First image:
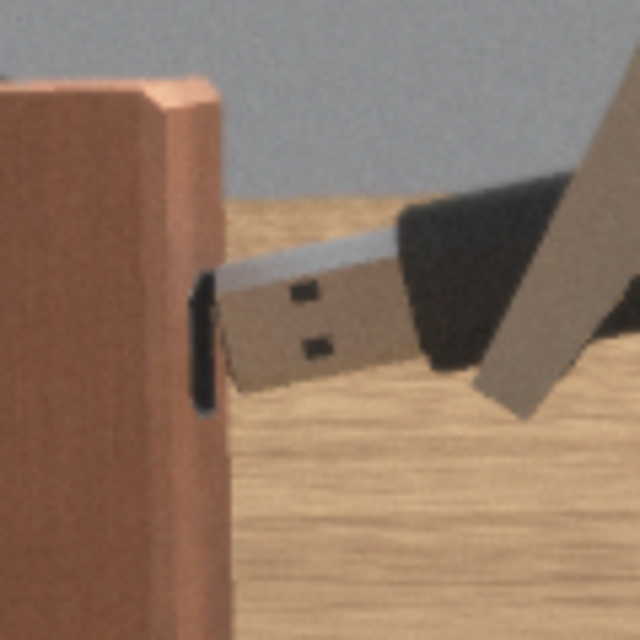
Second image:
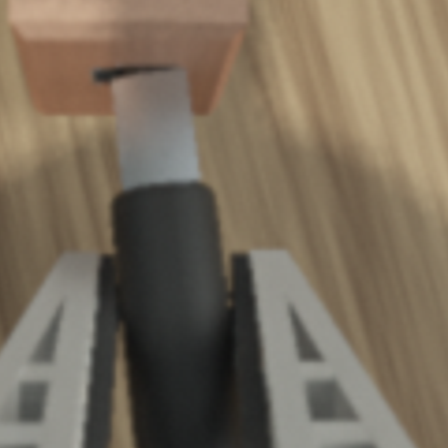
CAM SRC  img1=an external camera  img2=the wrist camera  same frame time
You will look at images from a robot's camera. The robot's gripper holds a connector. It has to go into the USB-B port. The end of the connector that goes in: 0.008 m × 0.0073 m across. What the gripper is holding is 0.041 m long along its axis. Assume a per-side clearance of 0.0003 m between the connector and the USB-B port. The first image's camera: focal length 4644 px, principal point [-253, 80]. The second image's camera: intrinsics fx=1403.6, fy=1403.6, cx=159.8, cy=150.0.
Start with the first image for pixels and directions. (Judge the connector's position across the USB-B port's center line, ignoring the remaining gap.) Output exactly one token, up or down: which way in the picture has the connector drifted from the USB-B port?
up
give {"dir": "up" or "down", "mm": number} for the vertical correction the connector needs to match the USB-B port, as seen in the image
{"dir": "down", "mm": 0.8}
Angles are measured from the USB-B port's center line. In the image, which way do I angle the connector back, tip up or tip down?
Tip up
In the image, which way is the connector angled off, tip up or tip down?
Tip down
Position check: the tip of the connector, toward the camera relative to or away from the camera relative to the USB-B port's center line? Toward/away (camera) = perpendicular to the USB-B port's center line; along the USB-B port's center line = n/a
away
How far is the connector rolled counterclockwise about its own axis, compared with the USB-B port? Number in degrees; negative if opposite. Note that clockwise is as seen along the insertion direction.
3
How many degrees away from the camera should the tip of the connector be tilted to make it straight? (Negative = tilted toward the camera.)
5°
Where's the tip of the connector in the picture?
[225, 332]
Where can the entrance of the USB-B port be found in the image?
[201, 346]
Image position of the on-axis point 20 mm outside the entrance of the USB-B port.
[524, 345]
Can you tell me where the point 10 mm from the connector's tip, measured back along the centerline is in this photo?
[382, 299]
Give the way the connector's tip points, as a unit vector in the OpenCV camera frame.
[-0.96, 0.22, 0.19]
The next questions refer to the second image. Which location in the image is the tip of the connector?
[149, 86]
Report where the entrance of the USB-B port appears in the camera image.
[133, 75]
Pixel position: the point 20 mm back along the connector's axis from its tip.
[171, 279]
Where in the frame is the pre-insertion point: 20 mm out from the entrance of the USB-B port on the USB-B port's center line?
[134, 275]
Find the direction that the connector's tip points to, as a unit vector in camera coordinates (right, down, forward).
[-0.11, -0.93, 0.36]
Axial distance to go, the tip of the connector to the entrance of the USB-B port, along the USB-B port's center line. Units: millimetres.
1.2 mm
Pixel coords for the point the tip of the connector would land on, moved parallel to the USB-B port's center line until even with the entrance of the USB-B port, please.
[149, 74]
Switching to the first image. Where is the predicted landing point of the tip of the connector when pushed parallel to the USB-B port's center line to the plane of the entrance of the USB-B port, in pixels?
[206, 332]
